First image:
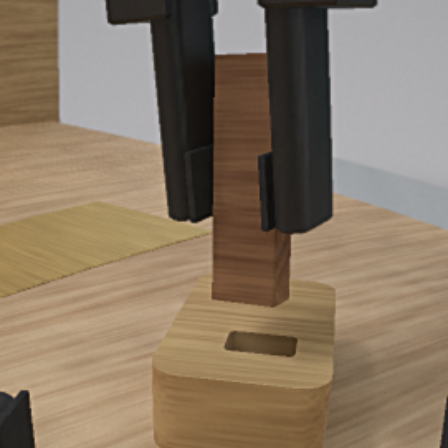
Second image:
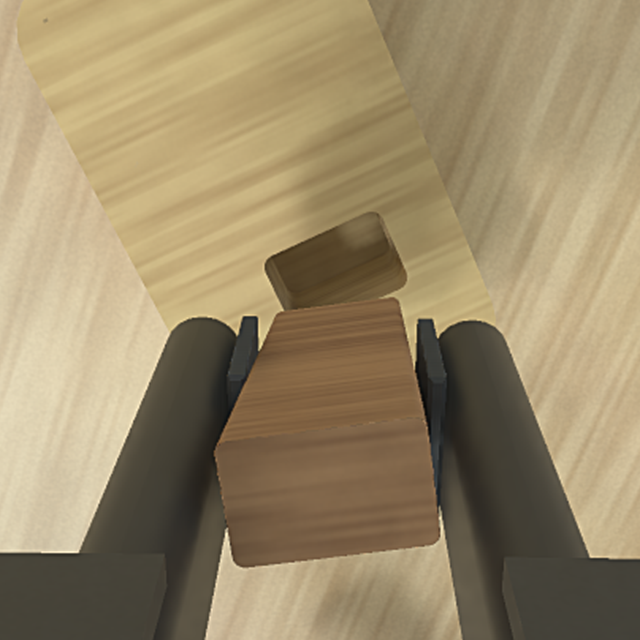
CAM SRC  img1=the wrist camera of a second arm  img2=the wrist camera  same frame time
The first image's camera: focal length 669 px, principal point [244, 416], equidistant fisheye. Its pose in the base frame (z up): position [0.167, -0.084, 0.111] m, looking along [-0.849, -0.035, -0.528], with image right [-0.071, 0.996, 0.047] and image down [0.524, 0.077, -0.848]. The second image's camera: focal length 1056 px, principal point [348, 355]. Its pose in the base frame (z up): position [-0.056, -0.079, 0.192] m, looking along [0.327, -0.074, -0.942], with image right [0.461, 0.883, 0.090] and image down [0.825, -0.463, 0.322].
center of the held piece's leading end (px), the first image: [250, 299]
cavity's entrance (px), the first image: [261, 343]
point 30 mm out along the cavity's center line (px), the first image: [267, 246]
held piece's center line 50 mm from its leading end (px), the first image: [254, 117]
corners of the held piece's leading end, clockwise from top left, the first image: [210, 299], [229, 291], [290, 298], [274, 307]
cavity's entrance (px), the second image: [336, 272]
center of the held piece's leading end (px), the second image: [341, 343]
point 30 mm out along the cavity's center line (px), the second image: [353, 327]
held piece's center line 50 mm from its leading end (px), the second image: [333, 439]
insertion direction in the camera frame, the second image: [-0.09, -0.32, 0.94]
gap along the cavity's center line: 16 mm
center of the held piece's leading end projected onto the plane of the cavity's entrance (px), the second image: [333, 312]
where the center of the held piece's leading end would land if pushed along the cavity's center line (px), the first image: [247, 351]

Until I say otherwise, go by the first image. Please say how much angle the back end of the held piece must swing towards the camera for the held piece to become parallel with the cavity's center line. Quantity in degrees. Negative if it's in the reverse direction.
9

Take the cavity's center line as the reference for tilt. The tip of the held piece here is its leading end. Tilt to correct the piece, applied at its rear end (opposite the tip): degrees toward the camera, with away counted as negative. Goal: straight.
9°

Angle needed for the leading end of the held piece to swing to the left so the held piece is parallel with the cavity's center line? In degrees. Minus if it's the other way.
2

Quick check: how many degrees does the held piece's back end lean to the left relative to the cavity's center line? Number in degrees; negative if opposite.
2

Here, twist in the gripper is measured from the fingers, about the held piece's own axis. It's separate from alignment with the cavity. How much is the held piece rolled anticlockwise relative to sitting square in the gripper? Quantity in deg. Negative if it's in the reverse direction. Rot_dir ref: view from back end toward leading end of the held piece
8

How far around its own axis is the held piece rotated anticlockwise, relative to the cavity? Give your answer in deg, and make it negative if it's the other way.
-16

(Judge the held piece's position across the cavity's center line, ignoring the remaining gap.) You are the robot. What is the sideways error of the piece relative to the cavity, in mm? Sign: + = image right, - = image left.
-4 mm

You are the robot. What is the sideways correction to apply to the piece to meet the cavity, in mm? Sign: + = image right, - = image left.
+4 mm

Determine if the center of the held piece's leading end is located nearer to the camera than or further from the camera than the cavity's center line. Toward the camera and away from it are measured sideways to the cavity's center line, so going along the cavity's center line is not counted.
nearer

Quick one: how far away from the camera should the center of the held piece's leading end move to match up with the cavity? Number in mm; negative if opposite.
6
